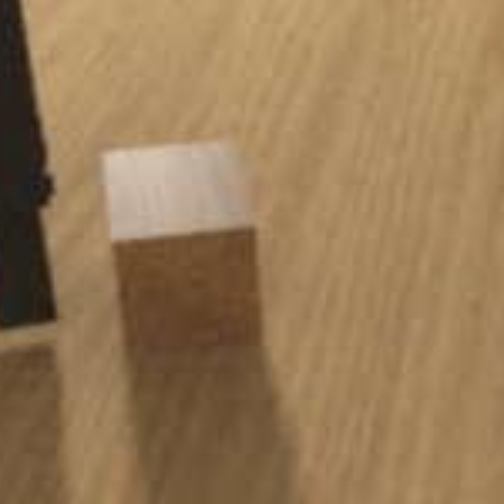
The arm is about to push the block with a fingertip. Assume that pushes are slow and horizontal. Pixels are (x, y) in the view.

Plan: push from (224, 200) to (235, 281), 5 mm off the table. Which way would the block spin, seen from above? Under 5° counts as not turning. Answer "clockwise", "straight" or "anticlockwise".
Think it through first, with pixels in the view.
In the view, it goes mostly down.
The center of mass is at (181, 247). Projected to the push's height, it's at (185, 285).
The push's line passes right of the center of mass.
Pushing down, right of the center of mass, turns it clockwise.
Answer: clockwise
